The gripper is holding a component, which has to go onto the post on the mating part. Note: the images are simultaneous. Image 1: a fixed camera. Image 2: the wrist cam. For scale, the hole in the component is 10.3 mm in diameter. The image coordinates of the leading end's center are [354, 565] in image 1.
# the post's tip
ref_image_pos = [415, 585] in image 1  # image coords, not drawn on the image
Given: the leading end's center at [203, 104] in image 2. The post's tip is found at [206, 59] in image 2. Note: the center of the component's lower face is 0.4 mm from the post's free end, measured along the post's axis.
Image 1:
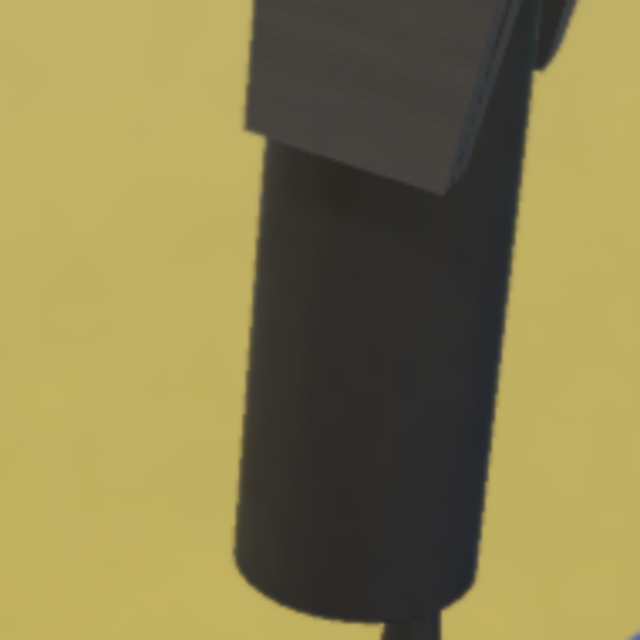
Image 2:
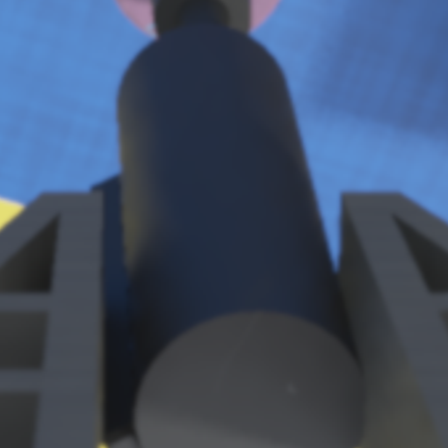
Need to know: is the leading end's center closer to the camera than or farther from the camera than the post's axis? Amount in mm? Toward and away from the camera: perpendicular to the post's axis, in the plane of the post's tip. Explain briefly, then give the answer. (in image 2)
Image 2: leading end at [203, 104], post at [206, 59]
Image 1: leading end at [354, 565], post at [415, 585]
Let g be the gap along the axis, d the offset away from image 2's camera, and s the offset to the right in image 2
s ≈ -0.5 mm
In image 2 it looks 3.5 mm out along the axis: 0.41 g + 0.91 d = 3.5
In image 1 it looks 0.9 mm out along the axis: 0.89 g + 0.07 d - 0.45 s = 0.9
Solving: g = 0.5 mm, d = 3.6 mm
=> 3.6 mm farther
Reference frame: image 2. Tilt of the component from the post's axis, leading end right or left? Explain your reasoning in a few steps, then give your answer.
Leading end at [203, 104]
30 mm back along its center line: [231, 282]
If it were straight, that would be at [218, 296]
The difference has a component of 14.0 px right
At about 15.13 px/mm, that's 14.0 / 15.13 = 0.9 mm
Its tail end leans asin(0.9 / 30) = 2° that way, so its leading end points left
=> Left
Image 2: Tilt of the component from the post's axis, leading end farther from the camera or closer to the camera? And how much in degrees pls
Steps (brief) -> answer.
Leading end at [203, 104]
30 mm back along its center line: [231, 282]
If it were straight, that would be at [218, 296]
The difference has a component of 12.7 px closer to the camera
At about 13.1 px/mm, that's 12.7 / 13.1 = 1.0 mm
Its tail end leans asin(1.0 / 30) = 2° that way, so its leading end points farther from the camera
=> 2 degrees farther
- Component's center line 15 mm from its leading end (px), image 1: [377, 324]
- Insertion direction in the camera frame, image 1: [-0.03, 0.87, 0.49]
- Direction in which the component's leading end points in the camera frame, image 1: [-0.05, 0.85, 0.53]
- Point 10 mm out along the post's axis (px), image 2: [211, 114]
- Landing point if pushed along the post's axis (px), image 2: [202, 102]
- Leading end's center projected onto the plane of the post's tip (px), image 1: [354, 572]
